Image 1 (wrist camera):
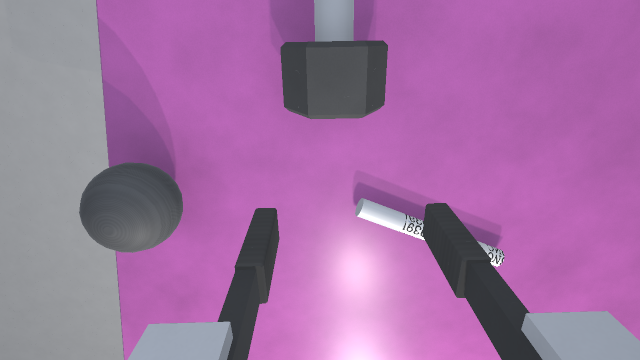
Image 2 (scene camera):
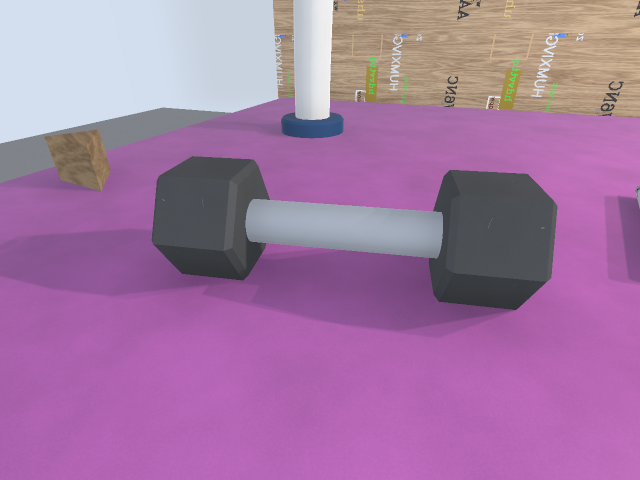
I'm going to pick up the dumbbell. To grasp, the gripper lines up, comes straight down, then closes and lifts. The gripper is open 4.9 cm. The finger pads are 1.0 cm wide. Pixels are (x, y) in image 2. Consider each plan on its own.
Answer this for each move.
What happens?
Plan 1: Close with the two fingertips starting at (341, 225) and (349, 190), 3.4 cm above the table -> A finger hits the dumbbell on the way in.
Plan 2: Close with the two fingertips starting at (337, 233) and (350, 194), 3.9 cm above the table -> It slips out of the fingers as they lift.
